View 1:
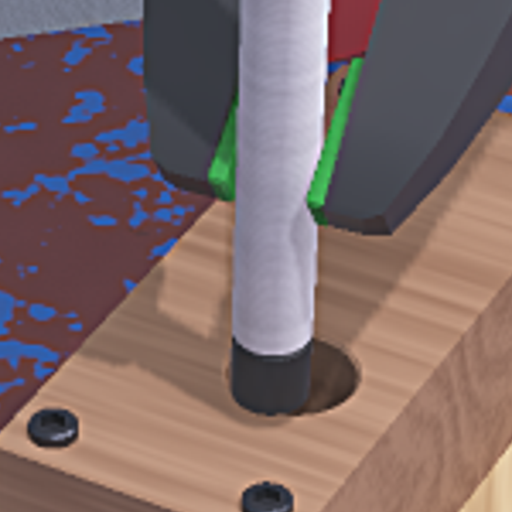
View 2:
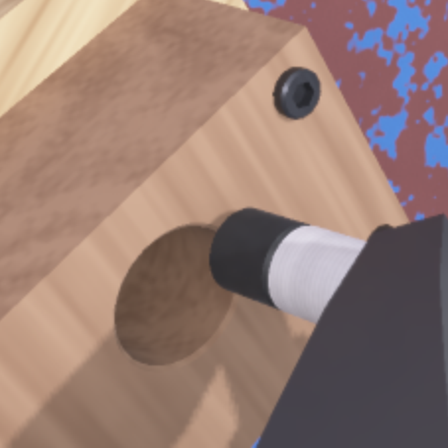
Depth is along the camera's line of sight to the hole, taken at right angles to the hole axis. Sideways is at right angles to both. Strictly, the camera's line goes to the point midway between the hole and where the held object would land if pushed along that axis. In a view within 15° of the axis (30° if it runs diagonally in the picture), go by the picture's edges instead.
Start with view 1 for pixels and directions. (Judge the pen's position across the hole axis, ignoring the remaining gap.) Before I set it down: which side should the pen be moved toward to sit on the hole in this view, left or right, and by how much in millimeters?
Right, 2.5 millimeters
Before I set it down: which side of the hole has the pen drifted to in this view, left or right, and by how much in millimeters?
Left, 2.5 millimeters
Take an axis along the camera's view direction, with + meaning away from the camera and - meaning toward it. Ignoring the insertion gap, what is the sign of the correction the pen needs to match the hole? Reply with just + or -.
+
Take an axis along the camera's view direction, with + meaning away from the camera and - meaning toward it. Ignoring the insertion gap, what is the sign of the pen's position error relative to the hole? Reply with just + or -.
-
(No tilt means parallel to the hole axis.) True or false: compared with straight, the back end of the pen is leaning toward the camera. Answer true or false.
true
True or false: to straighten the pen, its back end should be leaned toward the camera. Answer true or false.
false
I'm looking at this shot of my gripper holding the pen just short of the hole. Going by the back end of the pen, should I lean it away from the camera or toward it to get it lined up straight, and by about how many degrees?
Away from the camera, 5°
